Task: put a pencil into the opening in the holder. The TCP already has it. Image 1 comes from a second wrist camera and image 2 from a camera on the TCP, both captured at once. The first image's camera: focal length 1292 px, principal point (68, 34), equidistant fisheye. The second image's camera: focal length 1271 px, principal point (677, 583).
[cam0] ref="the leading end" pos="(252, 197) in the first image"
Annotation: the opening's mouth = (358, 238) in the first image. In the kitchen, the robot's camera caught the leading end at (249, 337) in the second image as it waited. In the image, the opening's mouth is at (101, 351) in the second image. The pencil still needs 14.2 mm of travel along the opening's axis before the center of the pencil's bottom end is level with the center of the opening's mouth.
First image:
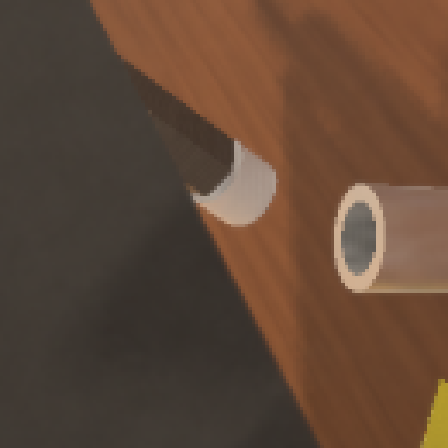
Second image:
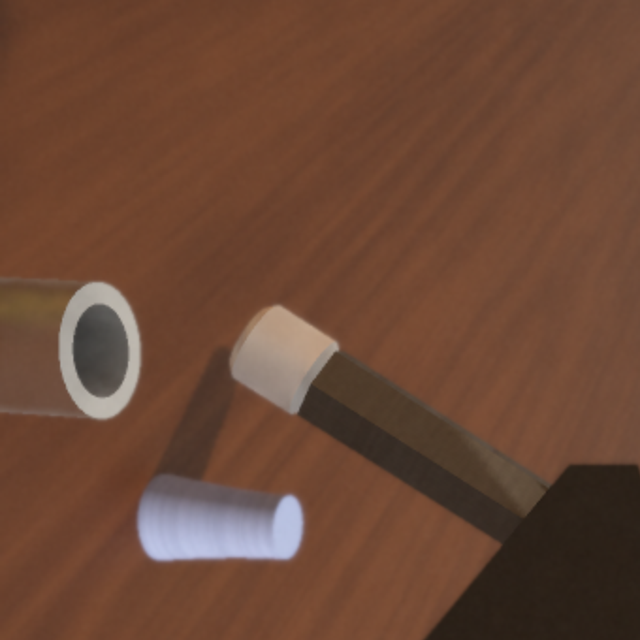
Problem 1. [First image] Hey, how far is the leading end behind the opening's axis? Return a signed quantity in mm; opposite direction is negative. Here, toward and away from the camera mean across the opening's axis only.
6
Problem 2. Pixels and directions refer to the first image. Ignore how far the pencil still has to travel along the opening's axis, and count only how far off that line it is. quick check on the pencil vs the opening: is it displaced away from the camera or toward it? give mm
away from the camera, 6 mm
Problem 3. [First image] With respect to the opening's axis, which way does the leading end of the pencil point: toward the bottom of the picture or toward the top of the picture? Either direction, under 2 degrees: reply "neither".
down
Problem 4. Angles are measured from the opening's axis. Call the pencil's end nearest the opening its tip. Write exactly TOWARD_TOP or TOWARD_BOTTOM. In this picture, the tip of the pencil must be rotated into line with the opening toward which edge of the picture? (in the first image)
TOWARD_TOP
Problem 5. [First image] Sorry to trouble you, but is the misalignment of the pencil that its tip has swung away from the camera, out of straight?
Yes
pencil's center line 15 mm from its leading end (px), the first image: (183, 148)
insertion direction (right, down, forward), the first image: [0.96, 0.08, 0.25]
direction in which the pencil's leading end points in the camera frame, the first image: [0.70, 0.51, 0.49]
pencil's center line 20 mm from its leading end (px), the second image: (395, 430)
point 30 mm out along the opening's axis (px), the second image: (349, 366)
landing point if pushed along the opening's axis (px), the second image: (139, 330)
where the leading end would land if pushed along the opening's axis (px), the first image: (341, 200)
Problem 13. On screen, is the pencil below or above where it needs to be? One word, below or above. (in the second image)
above
